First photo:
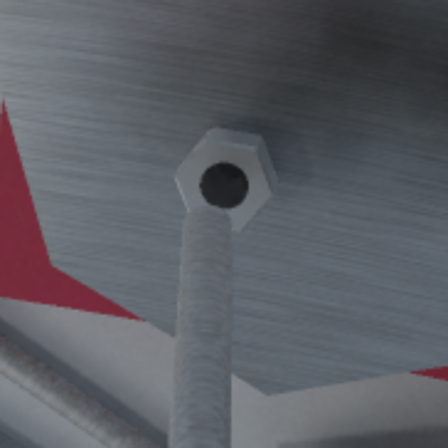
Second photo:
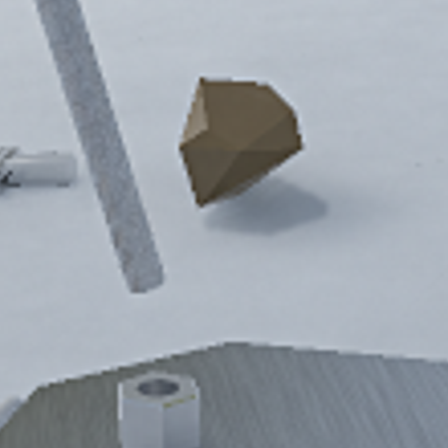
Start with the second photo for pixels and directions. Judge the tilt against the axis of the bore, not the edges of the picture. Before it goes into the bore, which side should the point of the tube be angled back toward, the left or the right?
It should be angled back toward the left.

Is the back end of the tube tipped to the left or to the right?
left

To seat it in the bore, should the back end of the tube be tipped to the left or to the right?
right

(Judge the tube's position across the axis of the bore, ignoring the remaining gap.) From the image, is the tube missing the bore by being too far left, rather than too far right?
Yes

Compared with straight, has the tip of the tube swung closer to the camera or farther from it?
farther

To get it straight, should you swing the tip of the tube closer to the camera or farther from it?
closer
